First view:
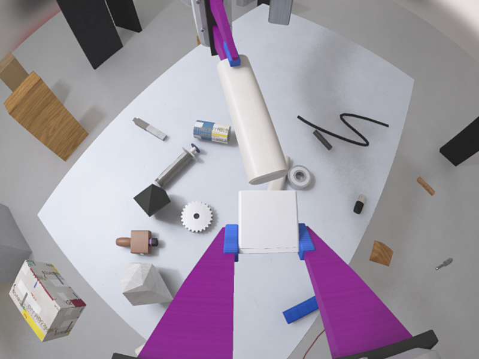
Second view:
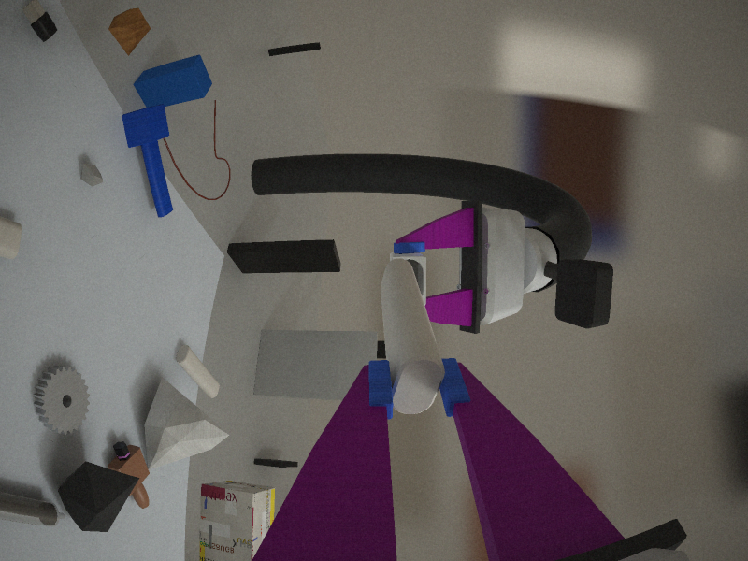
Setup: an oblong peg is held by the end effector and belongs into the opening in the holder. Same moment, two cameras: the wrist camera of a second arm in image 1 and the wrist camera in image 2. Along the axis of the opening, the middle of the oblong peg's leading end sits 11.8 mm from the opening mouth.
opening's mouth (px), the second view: (409, 281)
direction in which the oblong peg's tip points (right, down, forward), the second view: [-0.01, -0.39, 0.92]
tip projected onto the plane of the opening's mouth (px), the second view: (395, 276)
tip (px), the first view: (269, 178)
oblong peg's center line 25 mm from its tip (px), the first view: (257, 140)
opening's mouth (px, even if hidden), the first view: (266, 195)
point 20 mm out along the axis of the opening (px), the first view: (264, 160)
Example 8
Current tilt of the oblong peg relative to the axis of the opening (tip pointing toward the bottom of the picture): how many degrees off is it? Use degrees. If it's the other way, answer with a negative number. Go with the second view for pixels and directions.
-13.9
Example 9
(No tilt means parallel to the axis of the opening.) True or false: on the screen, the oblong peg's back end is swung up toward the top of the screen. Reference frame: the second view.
False
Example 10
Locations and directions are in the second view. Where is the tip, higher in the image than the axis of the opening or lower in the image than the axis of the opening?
higher
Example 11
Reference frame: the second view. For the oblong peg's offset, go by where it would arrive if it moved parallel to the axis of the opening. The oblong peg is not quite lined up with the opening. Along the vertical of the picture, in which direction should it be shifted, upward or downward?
Downward
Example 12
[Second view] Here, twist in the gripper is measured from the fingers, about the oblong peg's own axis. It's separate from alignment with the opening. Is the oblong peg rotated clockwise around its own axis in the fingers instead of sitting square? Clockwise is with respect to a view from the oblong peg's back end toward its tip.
yes
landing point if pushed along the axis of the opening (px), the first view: (270, 198)
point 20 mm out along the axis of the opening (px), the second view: (412, 287)
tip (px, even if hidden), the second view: (396, 279)
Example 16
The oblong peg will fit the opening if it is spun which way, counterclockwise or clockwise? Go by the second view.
counterclockwise
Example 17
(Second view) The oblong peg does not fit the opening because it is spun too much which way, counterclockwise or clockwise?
clockwise
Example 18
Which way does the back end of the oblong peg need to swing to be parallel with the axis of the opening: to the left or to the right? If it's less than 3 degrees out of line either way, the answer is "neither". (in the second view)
neither
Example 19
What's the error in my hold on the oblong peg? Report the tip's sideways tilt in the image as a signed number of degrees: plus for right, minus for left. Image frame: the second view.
-1.6°
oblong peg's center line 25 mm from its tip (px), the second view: (400, 298)
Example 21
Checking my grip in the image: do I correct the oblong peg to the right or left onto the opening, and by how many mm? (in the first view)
Left, 2 mm
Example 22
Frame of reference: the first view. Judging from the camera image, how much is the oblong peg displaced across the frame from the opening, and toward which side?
2 mm toward the right
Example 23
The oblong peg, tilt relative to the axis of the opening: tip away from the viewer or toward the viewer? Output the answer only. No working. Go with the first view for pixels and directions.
away
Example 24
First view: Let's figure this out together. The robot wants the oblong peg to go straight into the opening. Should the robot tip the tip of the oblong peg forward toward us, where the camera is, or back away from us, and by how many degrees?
Forward toward us, 3.3 degrees.
